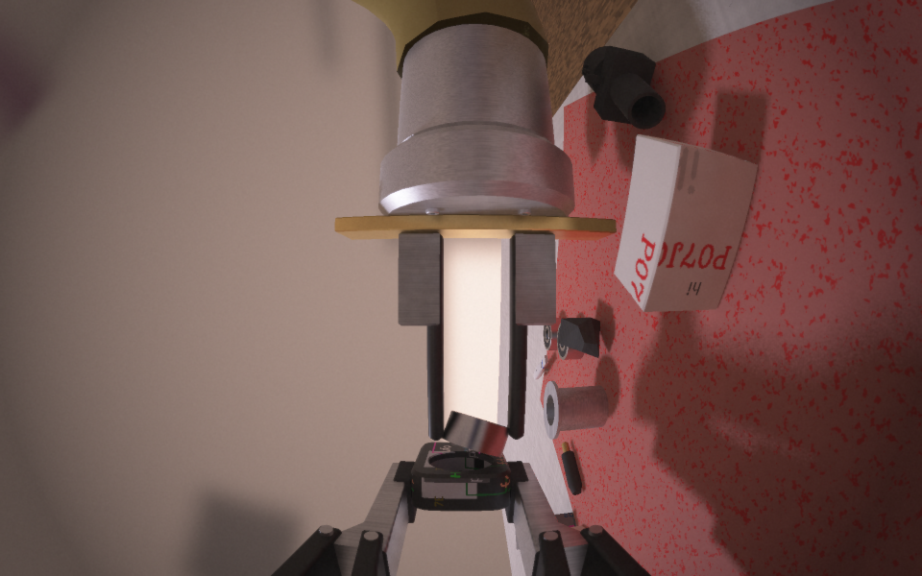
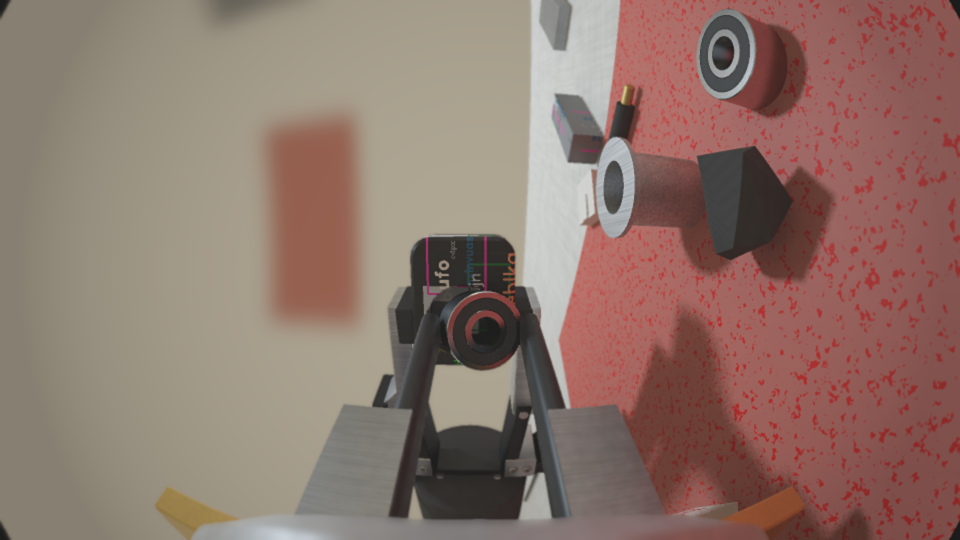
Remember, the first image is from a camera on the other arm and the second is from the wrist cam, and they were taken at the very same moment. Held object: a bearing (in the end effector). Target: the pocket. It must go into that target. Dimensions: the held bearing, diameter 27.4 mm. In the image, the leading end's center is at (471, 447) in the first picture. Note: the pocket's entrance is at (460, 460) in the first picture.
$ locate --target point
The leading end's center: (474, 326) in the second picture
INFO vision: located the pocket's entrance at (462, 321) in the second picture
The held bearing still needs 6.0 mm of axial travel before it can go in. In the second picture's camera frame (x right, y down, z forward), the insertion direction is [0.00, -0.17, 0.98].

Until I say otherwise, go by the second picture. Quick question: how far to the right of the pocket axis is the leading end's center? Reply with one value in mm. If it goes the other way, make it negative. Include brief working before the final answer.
Leading end at (474, 326), pocket at (462, 321)
Gap along the axis ≈ 6.0 mm
Pushed straight in, it lands at (474, 321)
Its miss has a component of 11.9 px right
Scale that way ≈ 2.56 px/mm
Offset = 11.9 / 2.56 = 4.6 mm
Final answer: +4.6

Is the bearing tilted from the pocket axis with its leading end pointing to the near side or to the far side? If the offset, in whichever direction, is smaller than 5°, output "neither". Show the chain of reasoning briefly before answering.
Leading end at (474, 326)
10 mm back along its center line: (483, 330)
If it were straight, that would be at (473, 336)
The difference has a component of 6.1 px to the near side
At about 2.69 px/mm, that's 6.1 / 2.69 = 2.3 mm
Its tail end leans asin(2.3 / 10) = 13° that way, so its leading end points to the far side
Final answer: far side

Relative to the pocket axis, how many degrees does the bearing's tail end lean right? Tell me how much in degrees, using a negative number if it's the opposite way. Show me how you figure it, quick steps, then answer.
Leading end at (474, 326)
10 mm back along its center line: (483, 330)
If it were straight, that would be at (473, 336)
The difference has a component of 8.6 px right
At about 2.89 px/mm, that's 8.6 / 2.89 = 3.0 mm
Its tail end leans asin(3.0 / 10) = 17° that way, so its leading end points left
Final answer: +17

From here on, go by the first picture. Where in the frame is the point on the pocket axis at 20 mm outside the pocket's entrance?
(460, 417)

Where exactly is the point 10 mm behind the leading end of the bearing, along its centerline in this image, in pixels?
(478, 426)

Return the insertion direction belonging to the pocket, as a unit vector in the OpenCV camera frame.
[0.00, 0.98, -0.19]

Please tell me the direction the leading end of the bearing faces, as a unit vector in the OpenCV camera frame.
[-0.32, 0.88, -0.36]

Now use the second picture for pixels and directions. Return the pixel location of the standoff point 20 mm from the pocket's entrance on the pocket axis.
(459, 340)

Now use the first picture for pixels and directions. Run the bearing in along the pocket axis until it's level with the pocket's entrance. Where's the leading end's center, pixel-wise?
(471, 460)
